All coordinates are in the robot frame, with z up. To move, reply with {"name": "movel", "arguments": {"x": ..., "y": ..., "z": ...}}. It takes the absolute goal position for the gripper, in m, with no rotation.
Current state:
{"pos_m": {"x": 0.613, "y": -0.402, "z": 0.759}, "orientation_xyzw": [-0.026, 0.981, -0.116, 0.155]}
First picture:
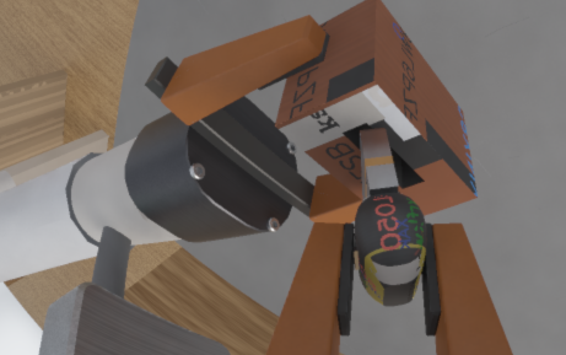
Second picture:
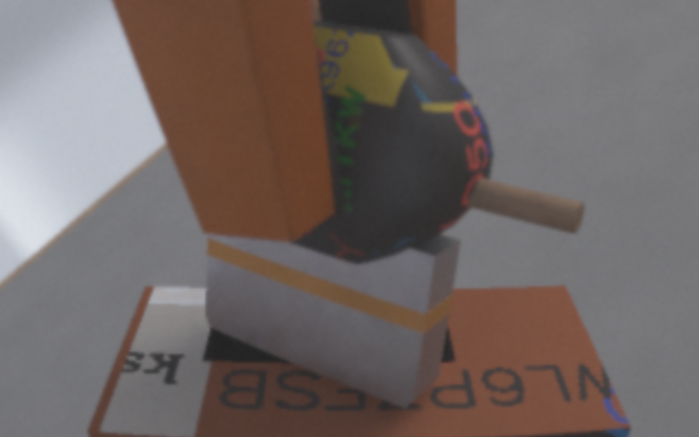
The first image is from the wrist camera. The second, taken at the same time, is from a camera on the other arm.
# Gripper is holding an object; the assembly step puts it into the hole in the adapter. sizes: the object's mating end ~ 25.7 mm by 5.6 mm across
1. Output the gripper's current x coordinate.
0.613 m
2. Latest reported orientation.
[-0.026, 0.981, -0.116, 0.155]
